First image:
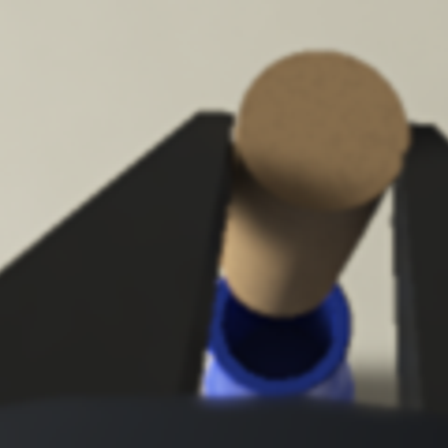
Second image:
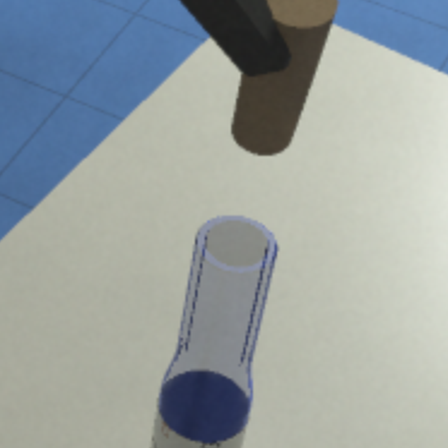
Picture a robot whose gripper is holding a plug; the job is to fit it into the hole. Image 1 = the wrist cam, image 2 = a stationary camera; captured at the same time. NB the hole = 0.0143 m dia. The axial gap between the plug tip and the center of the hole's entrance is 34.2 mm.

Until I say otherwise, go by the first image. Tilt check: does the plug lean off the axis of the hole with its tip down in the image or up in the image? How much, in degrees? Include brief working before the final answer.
Tip at (281, 257)
30 mm back along its center line: (312, 160)
If it were straight, that would be at (281, 183)
The difference has a component of 23.5 px up in the image
At about 10.73 px/mm, that's 23.5 / 10.73 = 2.2 mm
Its top leans asin(2.2 / 30) = 4° that way, so its tip points down in the image
Answer: 4 degrees down
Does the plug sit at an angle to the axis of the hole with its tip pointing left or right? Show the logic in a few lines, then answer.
Tip at (281, 257)
30 mm back along its center line: (312, 160)
If it were straight, that would be at (281, 183)
The difference has a component of 31.4 px right
At about 11.13 px/mm, that's 31.4 / 11.13 = 2.8 mm
Its top leans asin(2.8 / 30) = 5° that way, so its tip points left
Answer: Left
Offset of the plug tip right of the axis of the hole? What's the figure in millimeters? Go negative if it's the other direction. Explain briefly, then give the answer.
Tip at (281, 257), hole at (278, 323)
Gap along the axis ≈ 34.2 mm
Pushed straight in, it lands at (282, 318)
Its miss has a component of 3.3 px right
Scale that way ≈ 8.06 px/mm
Offset = 3.3 / 8.06 = 0.4 mm
Answer: +0.4
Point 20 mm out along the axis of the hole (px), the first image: (278, 290)
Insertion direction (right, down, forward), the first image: [0.00, 0.29, 0.96]
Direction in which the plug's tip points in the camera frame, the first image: [-0.10, 0.36, 0.93]
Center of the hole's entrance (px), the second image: (236, 243)
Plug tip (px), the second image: (261, 132)
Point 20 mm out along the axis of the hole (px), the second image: (249, 179)
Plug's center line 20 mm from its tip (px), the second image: (280, 65)
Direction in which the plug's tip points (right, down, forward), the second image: [-0.05, 0.54, 0.84]
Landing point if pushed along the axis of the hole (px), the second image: (238, 245)
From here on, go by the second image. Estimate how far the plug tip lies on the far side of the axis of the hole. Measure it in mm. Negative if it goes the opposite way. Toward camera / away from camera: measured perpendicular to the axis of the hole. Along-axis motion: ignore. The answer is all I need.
-0.6
